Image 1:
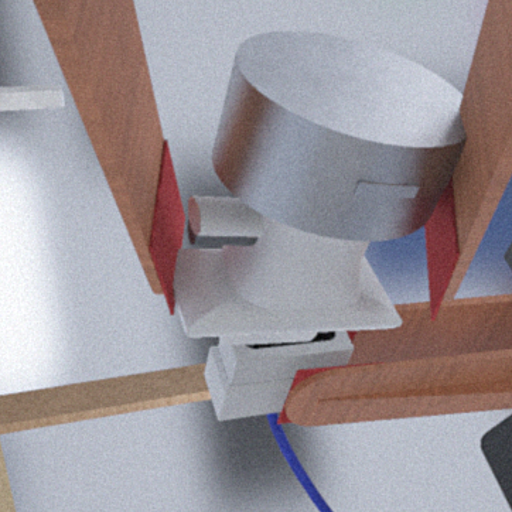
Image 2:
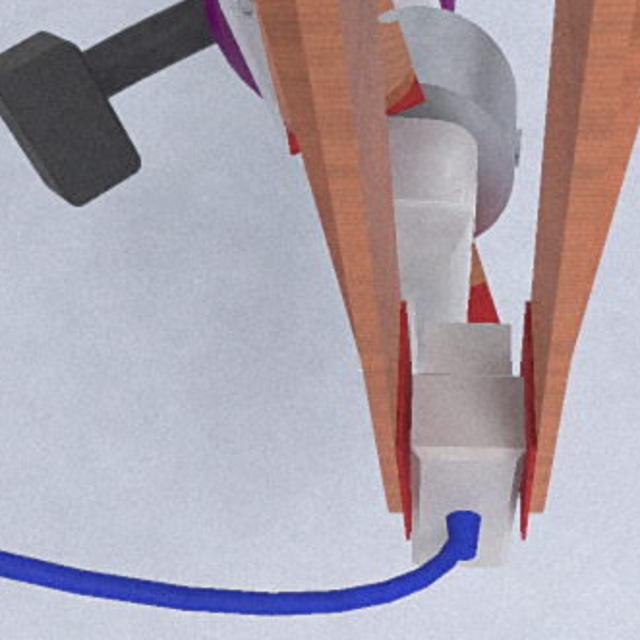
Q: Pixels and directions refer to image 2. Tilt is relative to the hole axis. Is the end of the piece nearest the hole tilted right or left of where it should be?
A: left
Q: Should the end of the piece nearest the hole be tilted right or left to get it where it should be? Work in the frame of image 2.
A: right
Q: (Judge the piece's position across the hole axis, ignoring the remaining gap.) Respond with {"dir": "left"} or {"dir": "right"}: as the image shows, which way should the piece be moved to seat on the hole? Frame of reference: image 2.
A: {"dir": "right"}
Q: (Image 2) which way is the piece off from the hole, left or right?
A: left
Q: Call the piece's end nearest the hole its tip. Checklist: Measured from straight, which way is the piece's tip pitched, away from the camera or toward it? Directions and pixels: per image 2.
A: The tip is pitched 5° away from the camera.
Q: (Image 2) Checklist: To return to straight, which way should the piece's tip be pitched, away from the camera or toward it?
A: The tip should be pitched 5° toward the camera.
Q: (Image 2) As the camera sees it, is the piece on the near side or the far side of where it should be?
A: the far side
